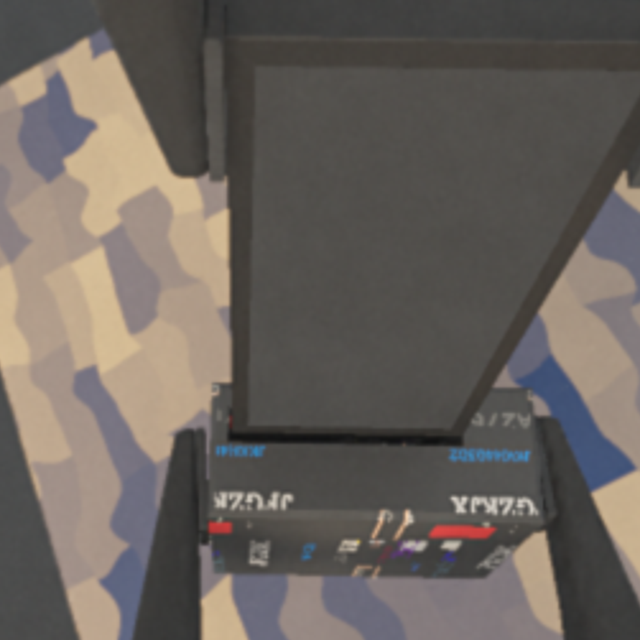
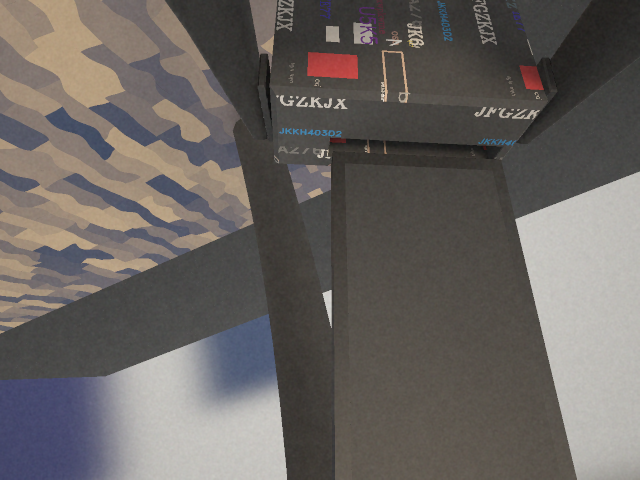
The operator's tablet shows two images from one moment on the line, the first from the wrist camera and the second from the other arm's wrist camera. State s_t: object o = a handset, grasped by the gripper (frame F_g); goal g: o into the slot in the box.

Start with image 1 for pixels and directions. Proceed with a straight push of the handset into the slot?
Yes. It's lined up and straight, so slide it straight in.
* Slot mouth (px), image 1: (345, 425)
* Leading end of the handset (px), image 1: (347, 419)
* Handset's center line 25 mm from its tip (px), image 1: (357, 380)
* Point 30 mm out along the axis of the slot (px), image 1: (358, 379)
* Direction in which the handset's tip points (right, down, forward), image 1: [0.01, 0.36, 0.93]
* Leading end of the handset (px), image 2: (414, 162)
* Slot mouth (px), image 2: (413, 151)
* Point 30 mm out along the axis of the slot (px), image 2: (422, 226)
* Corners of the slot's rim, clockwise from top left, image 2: (330, 138), (502, 147), (489, 164), (327, 156)
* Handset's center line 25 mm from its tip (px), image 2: (422, 225)
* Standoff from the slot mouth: 4.5 mm
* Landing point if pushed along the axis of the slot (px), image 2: (413, 151)
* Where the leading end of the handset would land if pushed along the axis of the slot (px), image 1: (345, 425)
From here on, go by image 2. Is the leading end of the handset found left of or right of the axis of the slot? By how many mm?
0.0 mm
